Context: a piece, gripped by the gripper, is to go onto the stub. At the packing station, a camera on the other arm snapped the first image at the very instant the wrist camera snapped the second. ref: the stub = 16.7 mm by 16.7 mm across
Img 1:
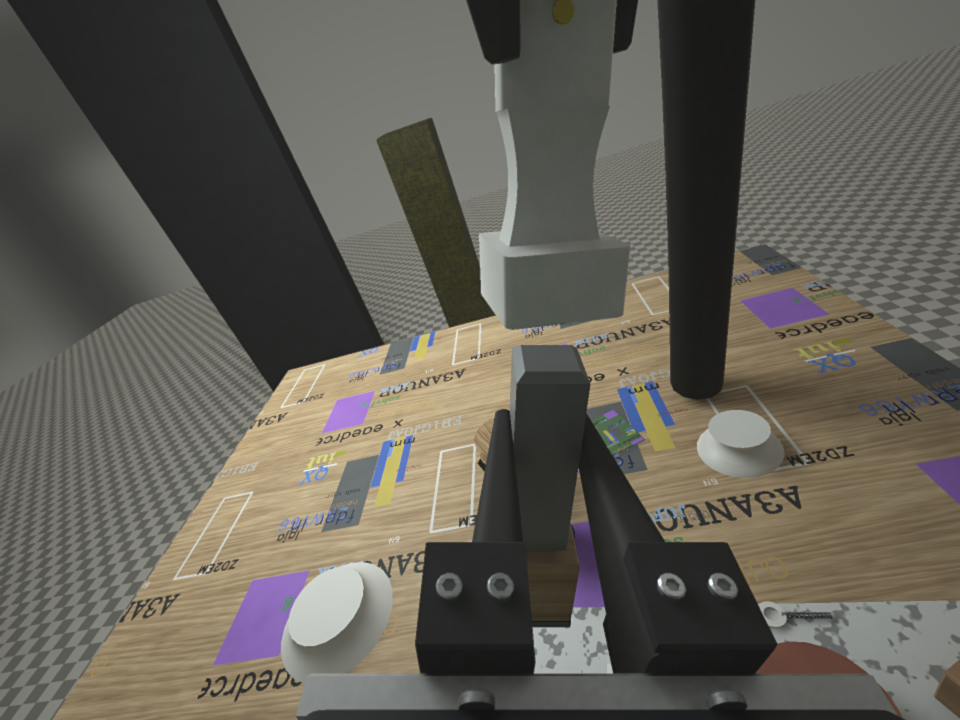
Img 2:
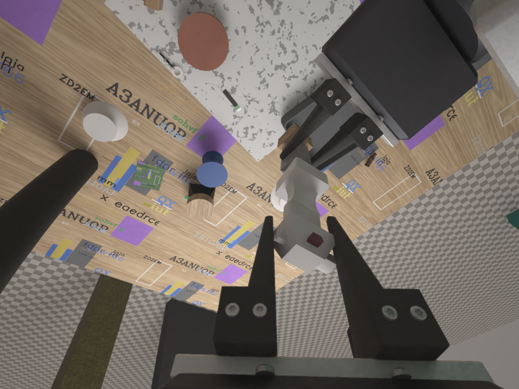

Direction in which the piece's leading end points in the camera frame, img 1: [0.04, 0.90, 0.44]
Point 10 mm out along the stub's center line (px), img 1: (552,319)

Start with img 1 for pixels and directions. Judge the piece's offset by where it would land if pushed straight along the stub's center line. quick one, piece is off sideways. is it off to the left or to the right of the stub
to the left

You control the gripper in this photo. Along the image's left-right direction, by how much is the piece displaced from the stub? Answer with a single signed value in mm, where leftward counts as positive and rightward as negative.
+1.6 mm
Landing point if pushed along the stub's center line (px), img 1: (542,361)
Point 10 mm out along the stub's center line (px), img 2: (296,176)

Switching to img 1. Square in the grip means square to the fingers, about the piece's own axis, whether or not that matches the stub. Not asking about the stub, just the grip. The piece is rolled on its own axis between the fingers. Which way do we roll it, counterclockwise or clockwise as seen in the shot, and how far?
Counterclockwise, 31.2°

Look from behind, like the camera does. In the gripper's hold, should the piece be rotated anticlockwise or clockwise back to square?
It should be rotated anticlockwise by 31.2 degrees.

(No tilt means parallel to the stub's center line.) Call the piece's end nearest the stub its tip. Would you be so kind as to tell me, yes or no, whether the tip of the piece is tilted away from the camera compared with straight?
No

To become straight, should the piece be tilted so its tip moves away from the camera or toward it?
It should be tilted so its tip moves away from the camera.
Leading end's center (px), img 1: (546,304)
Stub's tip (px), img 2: (296,171)

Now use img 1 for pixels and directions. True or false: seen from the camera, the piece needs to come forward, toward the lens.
False

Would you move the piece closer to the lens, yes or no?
No
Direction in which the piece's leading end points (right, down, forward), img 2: [0.13, -0.53, 0.84]

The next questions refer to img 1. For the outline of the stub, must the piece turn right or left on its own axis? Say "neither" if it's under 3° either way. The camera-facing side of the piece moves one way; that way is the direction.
Left

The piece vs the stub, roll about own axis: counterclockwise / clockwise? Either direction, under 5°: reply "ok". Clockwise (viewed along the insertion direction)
Counterclockwise
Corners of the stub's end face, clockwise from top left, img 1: (520,344), (571,344), (581,371), (525,371)
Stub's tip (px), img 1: (549,357)
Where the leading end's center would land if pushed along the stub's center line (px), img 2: (300,171)
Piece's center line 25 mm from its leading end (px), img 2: (301,200)

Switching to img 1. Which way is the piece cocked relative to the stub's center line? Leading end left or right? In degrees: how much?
2.9° right

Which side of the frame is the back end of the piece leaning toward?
Left
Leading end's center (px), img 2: (301,179)
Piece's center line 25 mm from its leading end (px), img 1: (550,182)

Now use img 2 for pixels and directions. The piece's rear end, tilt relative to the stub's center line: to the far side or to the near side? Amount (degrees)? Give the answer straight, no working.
4.5° to the far side

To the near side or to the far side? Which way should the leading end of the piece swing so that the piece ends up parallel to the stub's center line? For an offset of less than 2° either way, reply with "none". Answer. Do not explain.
Far side
